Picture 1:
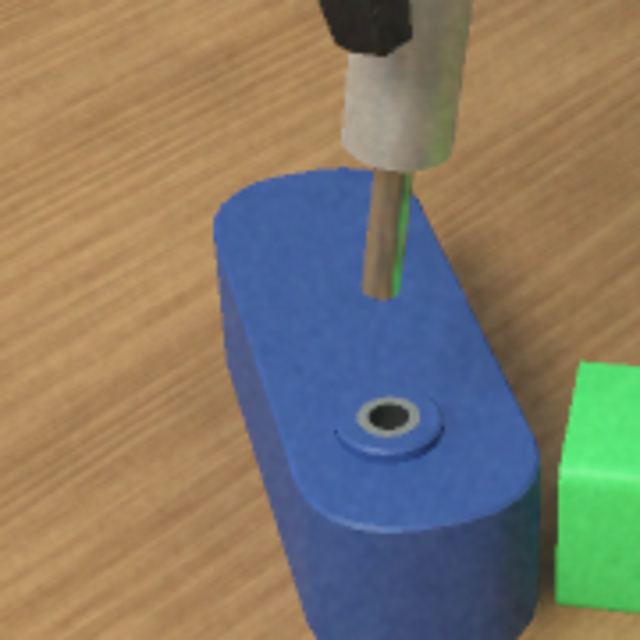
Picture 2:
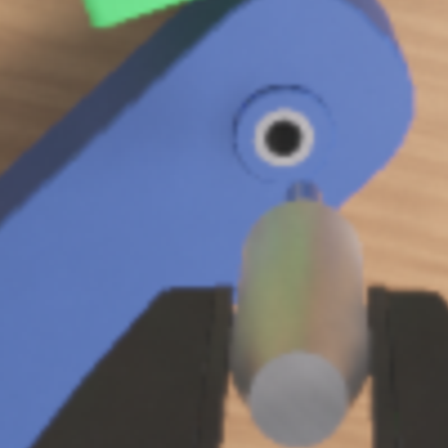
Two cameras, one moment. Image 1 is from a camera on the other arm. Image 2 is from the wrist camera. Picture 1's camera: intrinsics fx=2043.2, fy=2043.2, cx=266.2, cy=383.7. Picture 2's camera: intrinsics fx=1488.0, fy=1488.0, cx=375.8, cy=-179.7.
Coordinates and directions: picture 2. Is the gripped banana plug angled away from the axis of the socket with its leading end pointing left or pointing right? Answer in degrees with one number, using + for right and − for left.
3
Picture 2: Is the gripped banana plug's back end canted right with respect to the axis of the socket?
No
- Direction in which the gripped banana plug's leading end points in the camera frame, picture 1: [-0.06, 0.79, 0.61]
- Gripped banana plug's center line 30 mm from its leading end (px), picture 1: [410, 31]
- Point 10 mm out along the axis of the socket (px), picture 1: [385, 342]
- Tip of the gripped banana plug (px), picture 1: [380, 293]
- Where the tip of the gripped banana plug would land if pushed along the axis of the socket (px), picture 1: [385, 424]
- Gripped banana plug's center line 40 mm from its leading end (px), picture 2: [299, 359]
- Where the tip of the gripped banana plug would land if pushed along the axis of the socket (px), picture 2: [294, 135]
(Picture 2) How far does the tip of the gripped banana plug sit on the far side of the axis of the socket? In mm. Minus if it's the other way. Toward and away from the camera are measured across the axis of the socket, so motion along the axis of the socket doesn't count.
-0.1
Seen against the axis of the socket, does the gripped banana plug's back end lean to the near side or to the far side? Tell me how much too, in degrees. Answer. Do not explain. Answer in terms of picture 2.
Near side, 7°
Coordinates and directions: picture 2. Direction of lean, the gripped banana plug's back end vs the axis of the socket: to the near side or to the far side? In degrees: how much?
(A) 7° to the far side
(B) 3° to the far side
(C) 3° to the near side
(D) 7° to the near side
D
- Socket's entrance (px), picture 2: [283, 138]
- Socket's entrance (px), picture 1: [388, 417]
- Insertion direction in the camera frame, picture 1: [0.07, 0.79, 0.61]
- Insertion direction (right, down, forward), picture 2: [-0.11, -0.17, 0.98]
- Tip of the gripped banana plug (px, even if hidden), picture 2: [303, 197]
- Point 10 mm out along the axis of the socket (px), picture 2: [288, 172]
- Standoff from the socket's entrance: 17.3 mm
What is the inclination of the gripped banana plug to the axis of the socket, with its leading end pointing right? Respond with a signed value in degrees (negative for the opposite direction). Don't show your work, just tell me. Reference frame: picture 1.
-7
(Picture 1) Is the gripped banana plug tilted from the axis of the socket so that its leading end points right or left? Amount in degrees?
Left, 7°
